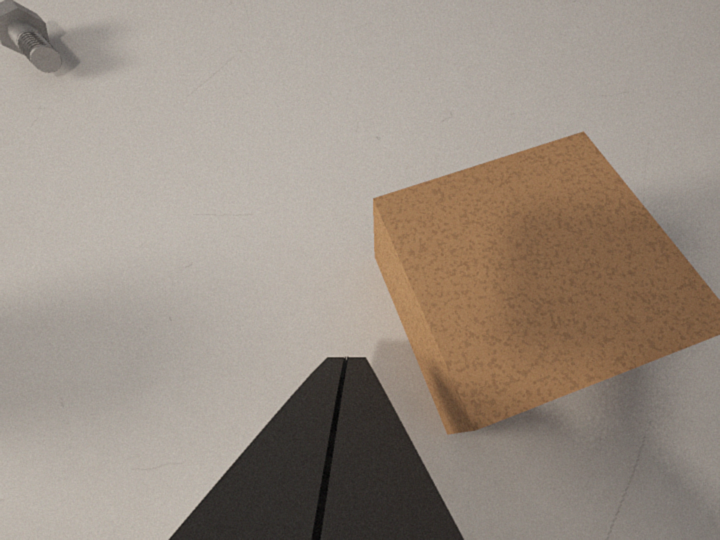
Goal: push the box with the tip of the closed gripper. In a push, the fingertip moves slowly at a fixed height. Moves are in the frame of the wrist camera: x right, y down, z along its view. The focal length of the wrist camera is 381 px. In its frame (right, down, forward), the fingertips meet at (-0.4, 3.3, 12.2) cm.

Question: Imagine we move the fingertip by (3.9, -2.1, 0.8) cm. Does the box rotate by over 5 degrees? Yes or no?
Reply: No

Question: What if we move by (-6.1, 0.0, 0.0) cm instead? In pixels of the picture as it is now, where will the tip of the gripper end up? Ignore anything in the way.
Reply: (157, 372)

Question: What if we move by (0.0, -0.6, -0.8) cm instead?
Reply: (346, 358)

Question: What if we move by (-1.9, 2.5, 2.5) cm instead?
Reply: (300, 418)
